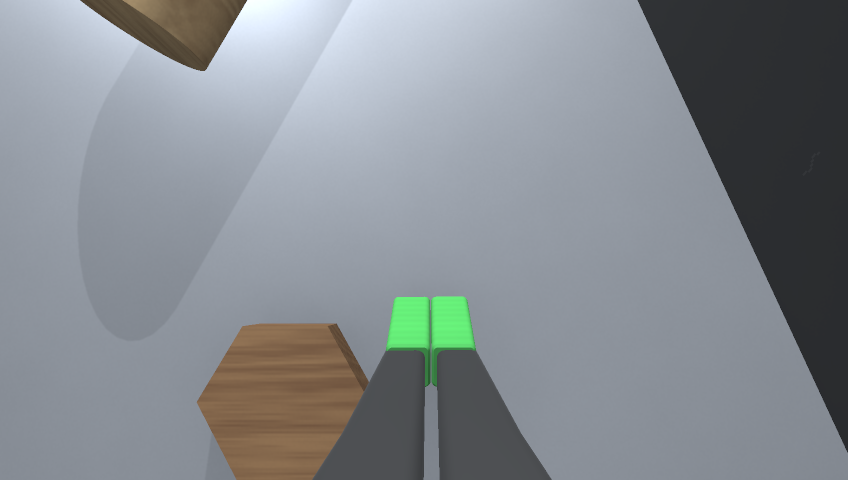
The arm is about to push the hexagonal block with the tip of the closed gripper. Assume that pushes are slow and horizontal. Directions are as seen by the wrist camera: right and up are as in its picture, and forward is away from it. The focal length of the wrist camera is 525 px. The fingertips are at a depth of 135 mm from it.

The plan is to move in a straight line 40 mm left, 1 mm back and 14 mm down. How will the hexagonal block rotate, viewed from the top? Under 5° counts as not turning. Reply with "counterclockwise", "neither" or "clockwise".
counterclockwise

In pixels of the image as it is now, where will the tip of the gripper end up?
[272, 371]

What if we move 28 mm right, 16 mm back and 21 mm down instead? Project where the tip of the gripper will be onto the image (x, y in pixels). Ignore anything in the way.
[555, 415]

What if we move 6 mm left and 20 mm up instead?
[407, 236]
